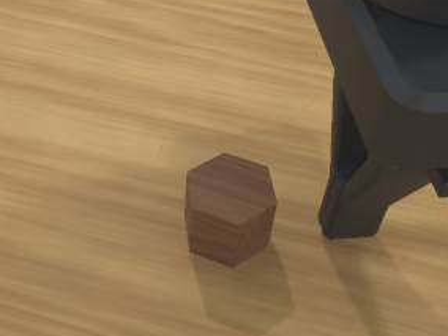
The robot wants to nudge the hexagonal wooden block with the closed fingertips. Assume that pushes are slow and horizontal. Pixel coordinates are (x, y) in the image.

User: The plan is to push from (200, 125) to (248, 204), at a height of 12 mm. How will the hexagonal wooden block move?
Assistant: It slides, and turns clockwise by about 30° (seen from above).
